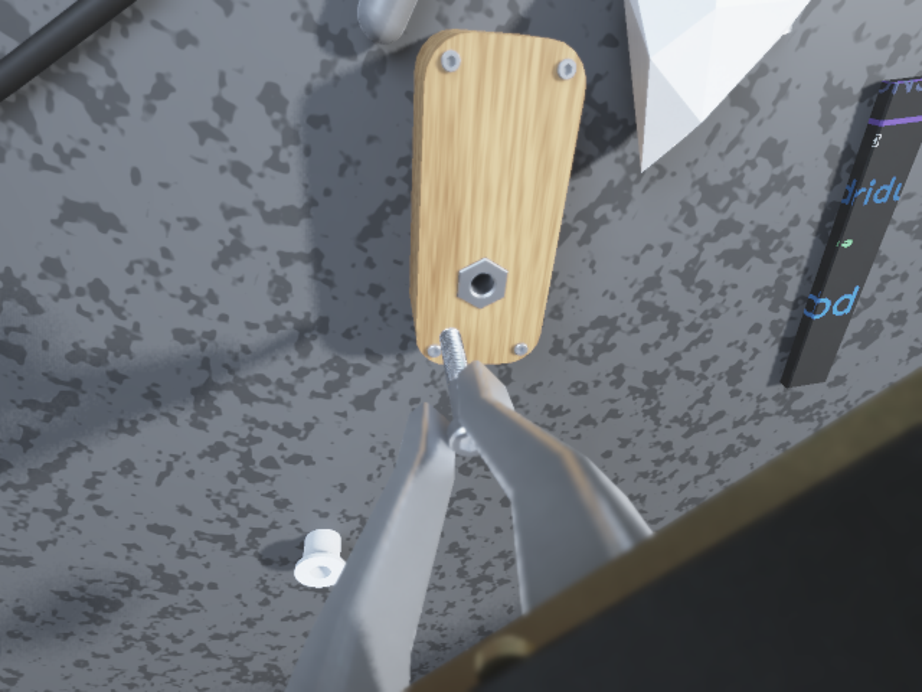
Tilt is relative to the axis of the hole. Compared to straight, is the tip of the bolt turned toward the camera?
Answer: Yes
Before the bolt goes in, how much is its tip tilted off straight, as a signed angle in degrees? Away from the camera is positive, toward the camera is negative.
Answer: -4°
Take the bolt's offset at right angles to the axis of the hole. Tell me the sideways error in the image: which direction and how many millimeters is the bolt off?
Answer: Left, 13 mm
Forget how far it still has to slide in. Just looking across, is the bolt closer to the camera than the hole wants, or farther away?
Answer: farther away
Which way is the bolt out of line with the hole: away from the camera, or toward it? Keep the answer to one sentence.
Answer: It is out of line away from the camera.
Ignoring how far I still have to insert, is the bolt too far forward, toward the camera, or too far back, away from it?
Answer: It's too far back.
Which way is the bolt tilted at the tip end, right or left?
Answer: Right
